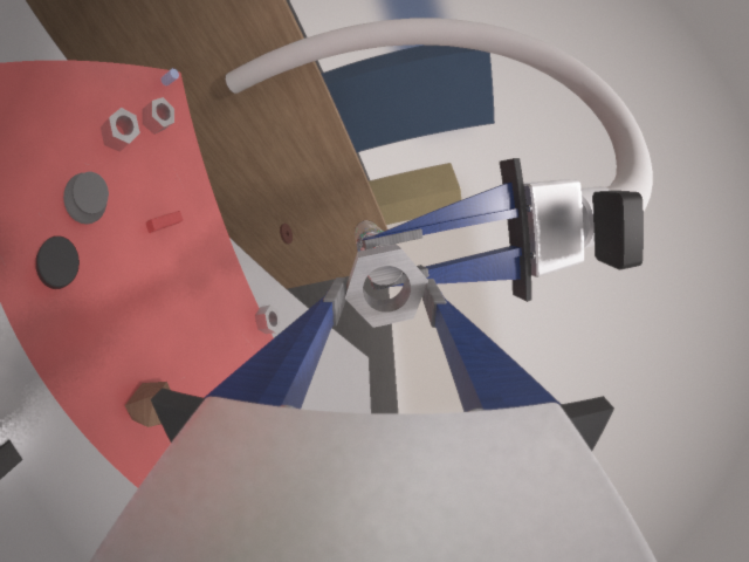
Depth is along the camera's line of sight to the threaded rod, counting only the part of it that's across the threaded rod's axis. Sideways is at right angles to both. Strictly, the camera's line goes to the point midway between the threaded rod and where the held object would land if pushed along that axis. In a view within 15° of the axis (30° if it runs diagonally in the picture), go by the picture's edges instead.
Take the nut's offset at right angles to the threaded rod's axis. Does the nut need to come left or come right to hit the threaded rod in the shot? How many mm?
Right, 4.3 mm

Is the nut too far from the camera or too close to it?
Too far from the camera, by 6.8 mm.
